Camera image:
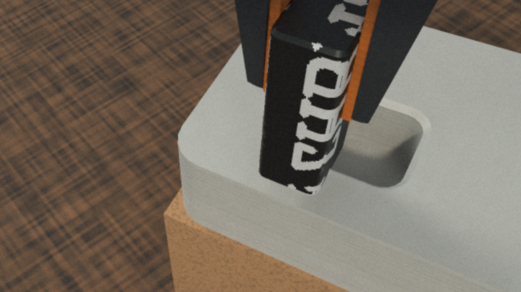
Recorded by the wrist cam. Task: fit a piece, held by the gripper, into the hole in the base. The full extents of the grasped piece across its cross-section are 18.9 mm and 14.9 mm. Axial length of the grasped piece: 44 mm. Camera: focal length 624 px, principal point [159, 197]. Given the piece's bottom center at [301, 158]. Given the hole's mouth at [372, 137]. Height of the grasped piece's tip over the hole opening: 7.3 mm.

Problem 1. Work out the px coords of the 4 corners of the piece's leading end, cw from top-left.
[289, 124], [341, 143], [313, 196], [259, 174]
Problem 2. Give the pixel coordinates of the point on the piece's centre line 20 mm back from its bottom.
[311, 101]
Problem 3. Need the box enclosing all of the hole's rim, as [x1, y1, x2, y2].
[313, 91, 430, 190]
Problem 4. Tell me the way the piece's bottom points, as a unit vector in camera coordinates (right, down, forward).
[0.08, 0.56, 0.83]
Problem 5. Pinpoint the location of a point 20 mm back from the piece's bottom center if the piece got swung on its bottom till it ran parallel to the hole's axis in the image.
[310, 101]
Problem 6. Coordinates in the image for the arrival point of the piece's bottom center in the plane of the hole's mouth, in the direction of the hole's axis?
[297, 176]
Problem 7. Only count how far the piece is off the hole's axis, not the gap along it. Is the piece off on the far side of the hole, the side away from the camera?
No
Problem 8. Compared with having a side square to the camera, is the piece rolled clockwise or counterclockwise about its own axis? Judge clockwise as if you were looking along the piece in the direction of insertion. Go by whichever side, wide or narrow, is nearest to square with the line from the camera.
clockwise
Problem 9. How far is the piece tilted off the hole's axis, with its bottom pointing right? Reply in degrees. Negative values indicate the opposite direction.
0
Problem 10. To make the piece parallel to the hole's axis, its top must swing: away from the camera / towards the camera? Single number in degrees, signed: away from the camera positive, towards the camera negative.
0
